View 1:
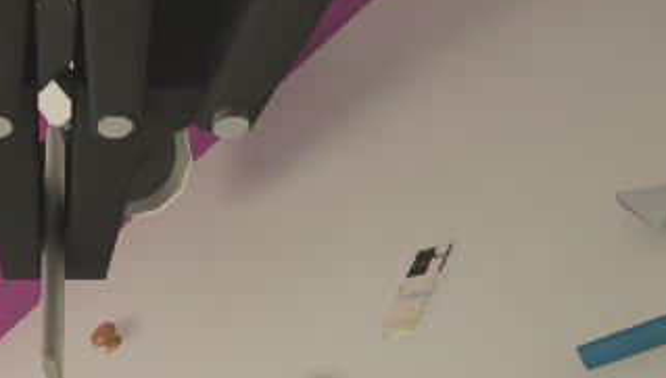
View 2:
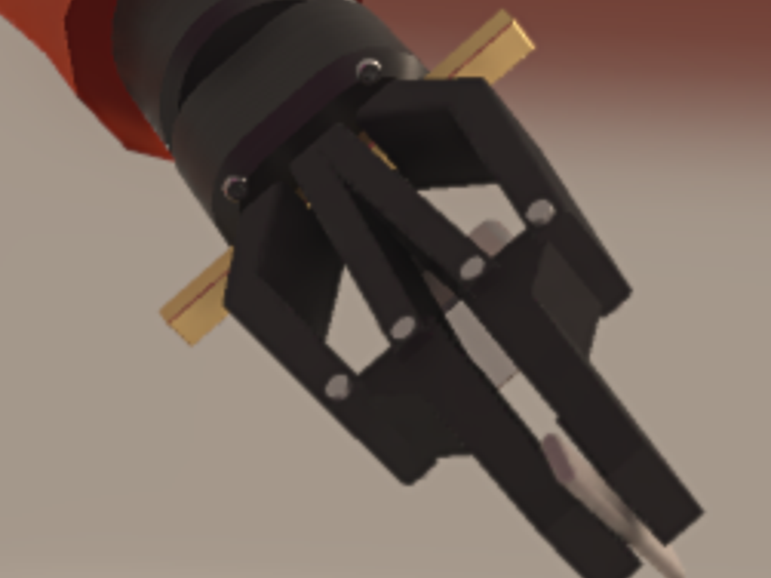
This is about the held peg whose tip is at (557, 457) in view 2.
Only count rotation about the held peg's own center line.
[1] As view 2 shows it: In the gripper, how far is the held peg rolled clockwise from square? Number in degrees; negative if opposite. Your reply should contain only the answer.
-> 12

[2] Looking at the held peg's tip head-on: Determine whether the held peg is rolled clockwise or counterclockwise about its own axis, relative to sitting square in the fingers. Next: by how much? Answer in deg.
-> clockwise, 12°

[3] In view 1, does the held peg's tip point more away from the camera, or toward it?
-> away

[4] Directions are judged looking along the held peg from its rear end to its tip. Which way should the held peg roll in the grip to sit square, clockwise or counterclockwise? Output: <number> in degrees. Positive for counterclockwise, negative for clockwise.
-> -12

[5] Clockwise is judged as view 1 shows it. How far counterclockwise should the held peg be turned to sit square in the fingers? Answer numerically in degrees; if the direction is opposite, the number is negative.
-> -12
